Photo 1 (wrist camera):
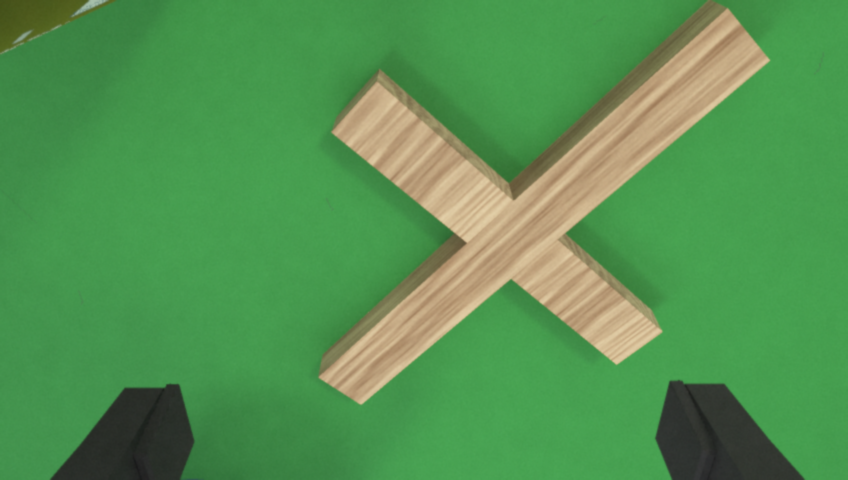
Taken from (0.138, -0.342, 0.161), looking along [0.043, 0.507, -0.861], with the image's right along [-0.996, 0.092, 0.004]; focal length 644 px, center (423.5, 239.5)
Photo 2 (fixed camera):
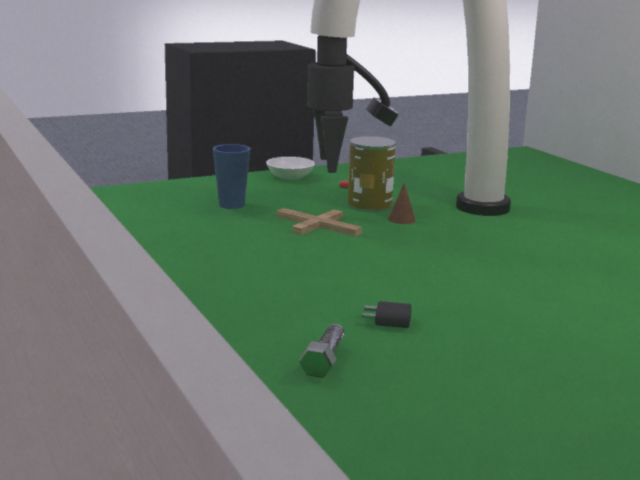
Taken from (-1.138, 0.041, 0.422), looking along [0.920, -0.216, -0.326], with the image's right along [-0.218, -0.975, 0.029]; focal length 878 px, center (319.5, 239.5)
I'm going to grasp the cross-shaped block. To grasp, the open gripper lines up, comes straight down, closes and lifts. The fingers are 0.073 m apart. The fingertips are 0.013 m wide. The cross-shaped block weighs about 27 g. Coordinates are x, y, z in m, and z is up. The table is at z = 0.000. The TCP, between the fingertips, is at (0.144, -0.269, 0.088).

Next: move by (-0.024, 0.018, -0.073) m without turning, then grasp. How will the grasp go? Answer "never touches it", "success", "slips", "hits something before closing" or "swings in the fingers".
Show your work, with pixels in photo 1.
Open fingertips: (382, 251) and (658, 249)
Their height above the table: 0.016 m
Way in: clear.
Between the pads: nothing. They close 0.005 m short of it.
Answer: never touches it

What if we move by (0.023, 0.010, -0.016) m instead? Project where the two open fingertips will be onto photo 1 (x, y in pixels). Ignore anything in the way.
(106, 396) and (499, 393)

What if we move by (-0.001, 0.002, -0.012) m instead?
(219, 367) and (642, 364)

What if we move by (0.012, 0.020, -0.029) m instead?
(202, 381) and (550, 378)

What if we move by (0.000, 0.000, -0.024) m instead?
(228, 315) and (619, 313)
